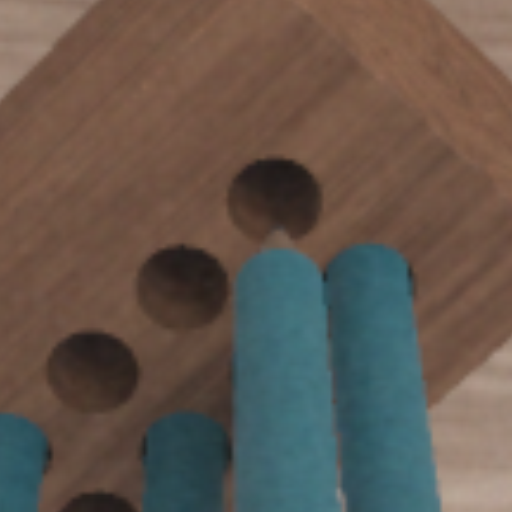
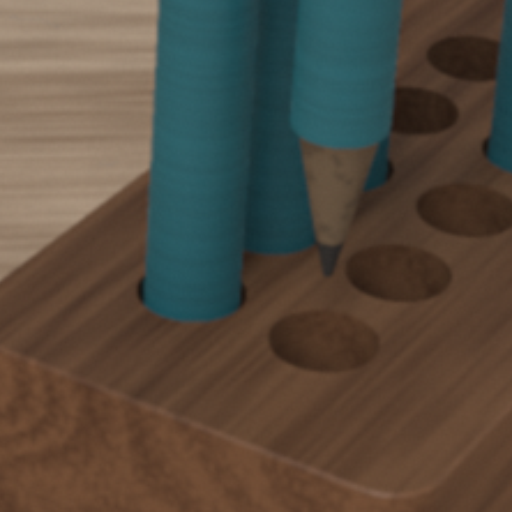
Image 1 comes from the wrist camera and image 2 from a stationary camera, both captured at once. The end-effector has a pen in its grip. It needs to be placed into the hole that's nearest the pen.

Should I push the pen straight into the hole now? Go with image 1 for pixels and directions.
Yes. It's lined up and straight, so push it straight in.
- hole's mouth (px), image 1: (274, 201)
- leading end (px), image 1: (277, 227)
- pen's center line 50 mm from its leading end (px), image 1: (284, 435)
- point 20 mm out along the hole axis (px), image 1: (276, 273)
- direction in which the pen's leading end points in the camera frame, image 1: [-0.01, -0.43, 0.90]
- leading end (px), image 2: (327, 274)
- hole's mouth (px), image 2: (323, 340)
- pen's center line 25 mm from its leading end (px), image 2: (346, 44)
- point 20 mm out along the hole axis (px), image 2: (338, 162)
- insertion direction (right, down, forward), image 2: [-0.11, 0.87, 0.47]
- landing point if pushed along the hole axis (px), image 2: (322, 341)
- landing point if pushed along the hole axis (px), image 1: (276, 201)
